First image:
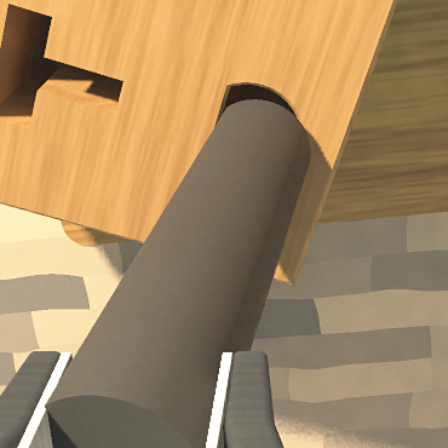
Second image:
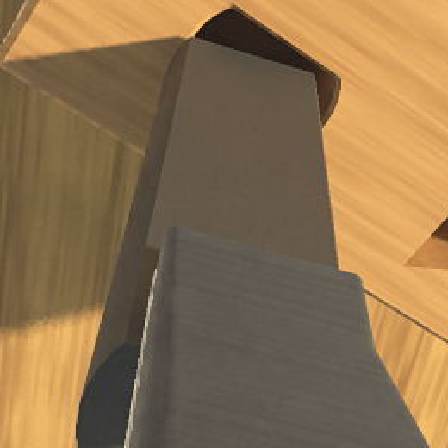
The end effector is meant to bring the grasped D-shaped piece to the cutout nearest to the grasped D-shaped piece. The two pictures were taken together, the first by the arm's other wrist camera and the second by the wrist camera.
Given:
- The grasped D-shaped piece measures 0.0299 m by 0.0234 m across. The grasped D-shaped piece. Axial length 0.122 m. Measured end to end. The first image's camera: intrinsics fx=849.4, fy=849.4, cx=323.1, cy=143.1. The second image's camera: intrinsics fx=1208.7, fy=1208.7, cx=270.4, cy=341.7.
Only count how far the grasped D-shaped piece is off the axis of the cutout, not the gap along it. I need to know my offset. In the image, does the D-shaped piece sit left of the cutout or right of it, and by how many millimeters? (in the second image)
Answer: Left of it, 3.4 mm
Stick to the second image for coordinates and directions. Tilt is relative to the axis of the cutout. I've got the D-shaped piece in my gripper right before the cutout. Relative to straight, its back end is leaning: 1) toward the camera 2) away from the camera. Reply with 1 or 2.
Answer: 1
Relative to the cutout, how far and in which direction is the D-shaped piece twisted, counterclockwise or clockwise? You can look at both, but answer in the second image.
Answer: It's twisted 18.0° counterclockwise.
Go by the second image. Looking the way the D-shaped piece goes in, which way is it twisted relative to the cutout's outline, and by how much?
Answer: Counterclockwise, 18.0°
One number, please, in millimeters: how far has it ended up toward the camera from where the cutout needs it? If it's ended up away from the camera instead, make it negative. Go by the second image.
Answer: -2.5 mm
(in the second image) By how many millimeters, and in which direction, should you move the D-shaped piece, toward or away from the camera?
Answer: 2.5 mm toward the camera
